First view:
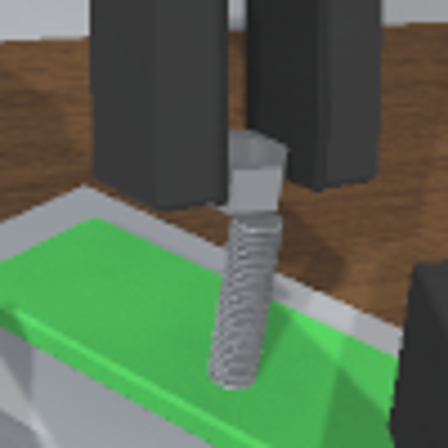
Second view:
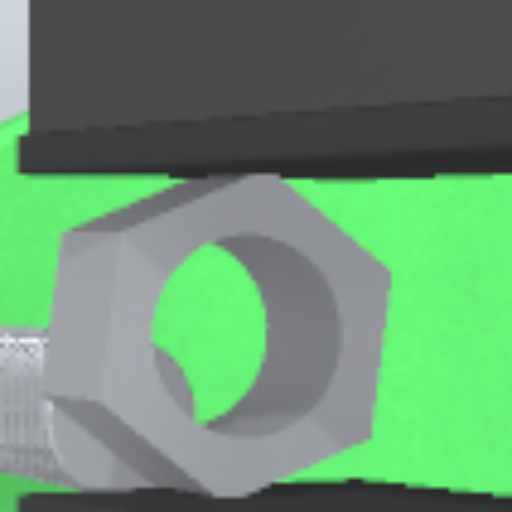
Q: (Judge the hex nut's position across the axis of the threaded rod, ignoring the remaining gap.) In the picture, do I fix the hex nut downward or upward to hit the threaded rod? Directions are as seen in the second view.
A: Fix it downward in the picture.

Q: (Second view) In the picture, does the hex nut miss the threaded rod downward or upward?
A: It misses upward in the picture.

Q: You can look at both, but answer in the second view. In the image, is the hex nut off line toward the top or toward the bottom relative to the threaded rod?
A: Toward the top
